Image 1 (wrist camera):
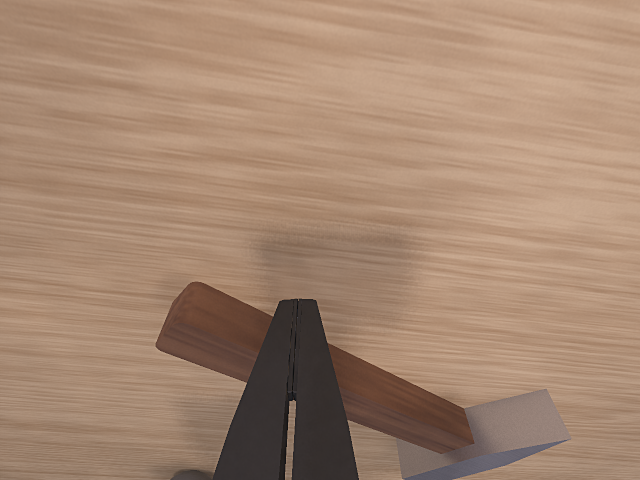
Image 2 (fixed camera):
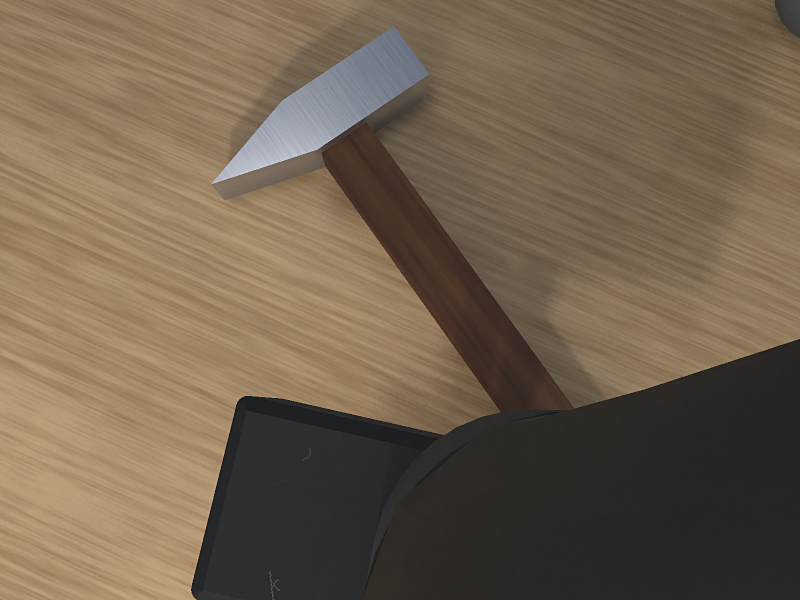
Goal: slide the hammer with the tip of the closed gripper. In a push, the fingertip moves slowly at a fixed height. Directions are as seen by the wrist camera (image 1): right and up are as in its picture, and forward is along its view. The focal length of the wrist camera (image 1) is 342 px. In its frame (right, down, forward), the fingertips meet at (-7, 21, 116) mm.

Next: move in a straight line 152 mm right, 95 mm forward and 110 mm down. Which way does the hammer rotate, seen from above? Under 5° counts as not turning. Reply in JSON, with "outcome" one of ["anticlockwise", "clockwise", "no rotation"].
{"outcome": "clockwise"}

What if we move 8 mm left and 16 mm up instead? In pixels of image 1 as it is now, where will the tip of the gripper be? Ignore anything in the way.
(275, 257)
